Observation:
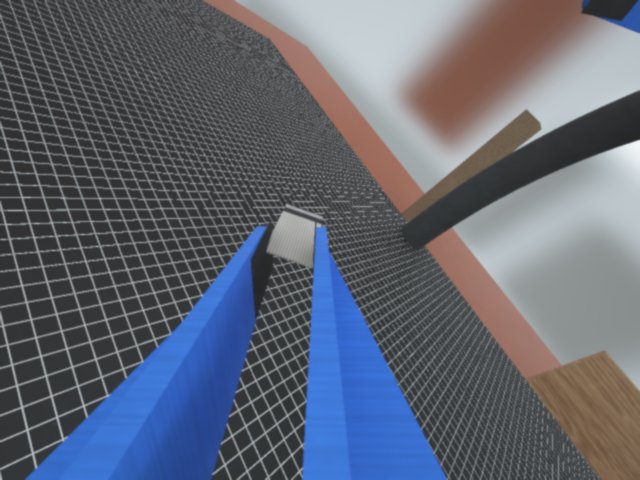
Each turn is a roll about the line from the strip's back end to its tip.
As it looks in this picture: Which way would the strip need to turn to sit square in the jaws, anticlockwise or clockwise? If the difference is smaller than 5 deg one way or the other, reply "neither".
Anticlockwise

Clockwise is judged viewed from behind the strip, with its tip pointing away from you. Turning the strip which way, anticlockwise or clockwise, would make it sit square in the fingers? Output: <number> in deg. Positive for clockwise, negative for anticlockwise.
-19
